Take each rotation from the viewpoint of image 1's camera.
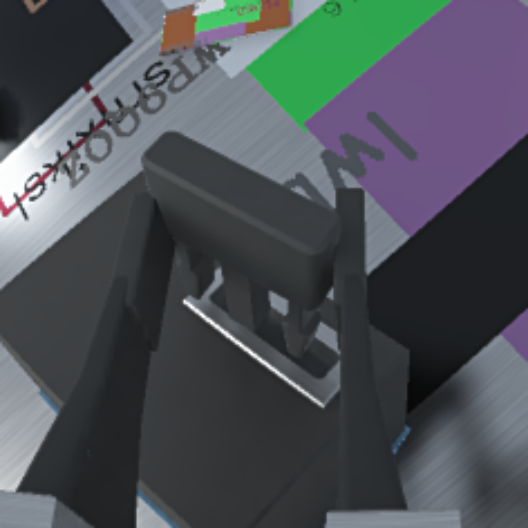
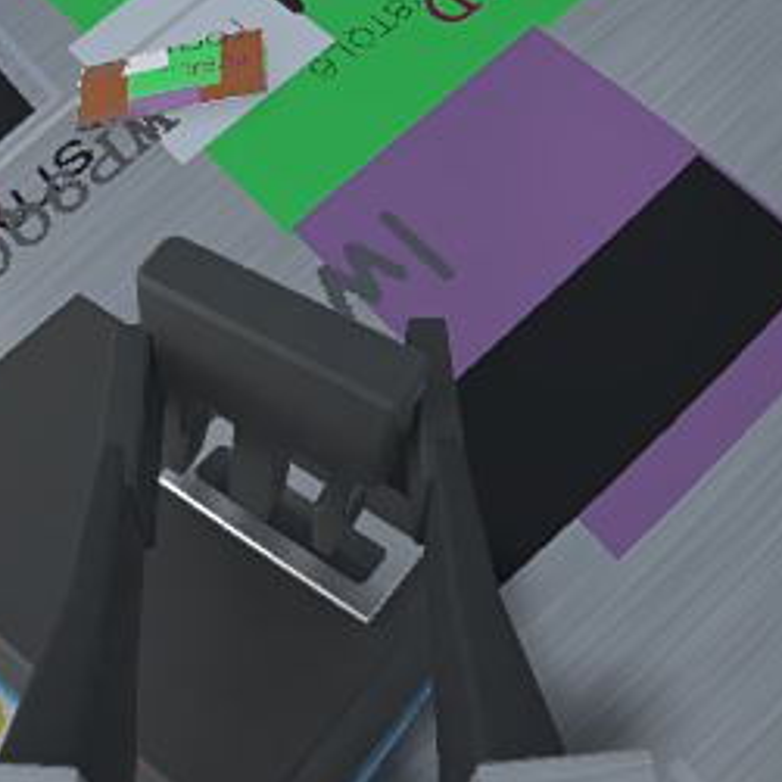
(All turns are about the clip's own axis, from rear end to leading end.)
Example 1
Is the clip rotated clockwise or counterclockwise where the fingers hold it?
clockwise
